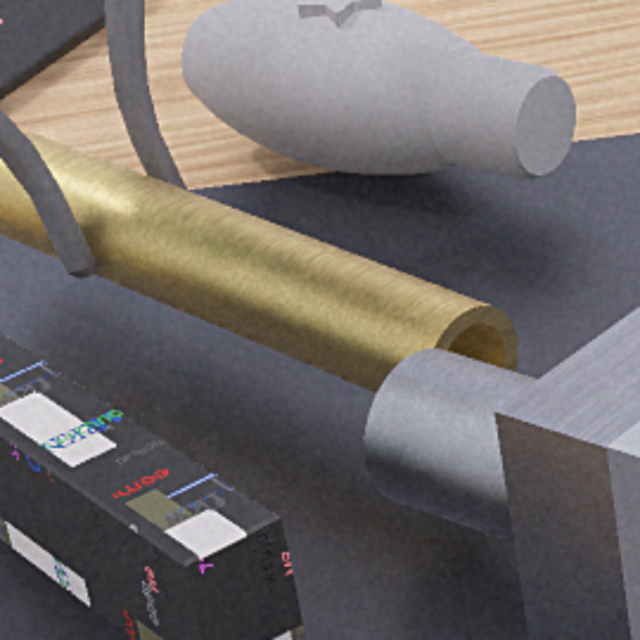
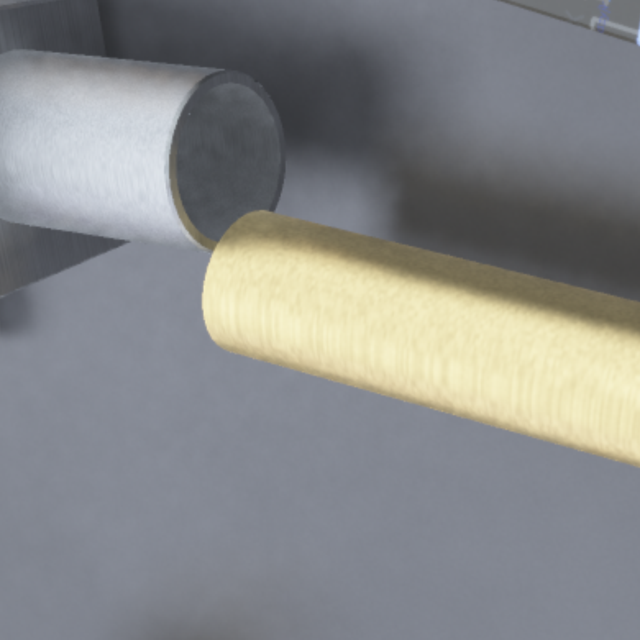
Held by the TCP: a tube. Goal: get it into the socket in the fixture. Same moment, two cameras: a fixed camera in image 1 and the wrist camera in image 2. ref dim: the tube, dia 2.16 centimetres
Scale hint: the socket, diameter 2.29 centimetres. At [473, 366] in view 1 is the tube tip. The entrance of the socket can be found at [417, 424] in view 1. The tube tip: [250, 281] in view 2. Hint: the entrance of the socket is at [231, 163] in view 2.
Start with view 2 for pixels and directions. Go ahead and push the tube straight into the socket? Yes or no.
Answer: No. Swing the tube's rear end 5.0° toward the top of the picture and 2.2° nearer to the camera, pivoting on its tip. Move the tube 17 mm toward the top of the picture and 5 mm nearer to the camera. Then push it straight in.

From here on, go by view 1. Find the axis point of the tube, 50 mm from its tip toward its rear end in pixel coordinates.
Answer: [285, 290]

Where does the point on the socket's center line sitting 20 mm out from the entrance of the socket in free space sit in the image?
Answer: [330, 395]

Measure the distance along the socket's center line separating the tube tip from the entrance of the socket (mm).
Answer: 2 mm

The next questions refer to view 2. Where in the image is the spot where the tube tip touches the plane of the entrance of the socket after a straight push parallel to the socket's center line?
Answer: [238, 279]

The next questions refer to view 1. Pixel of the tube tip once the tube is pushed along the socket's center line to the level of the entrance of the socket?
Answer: [482, 369]

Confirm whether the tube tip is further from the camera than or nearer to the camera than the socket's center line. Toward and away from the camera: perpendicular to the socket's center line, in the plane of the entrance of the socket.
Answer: Further

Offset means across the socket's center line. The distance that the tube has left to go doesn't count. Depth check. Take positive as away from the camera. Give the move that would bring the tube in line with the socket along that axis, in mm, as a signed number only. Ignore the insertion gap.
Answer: -12

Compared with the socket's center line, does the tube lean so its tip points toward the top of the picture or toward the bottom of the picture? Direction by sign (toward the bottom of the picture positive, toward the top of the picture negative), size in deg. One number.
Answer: 3.3
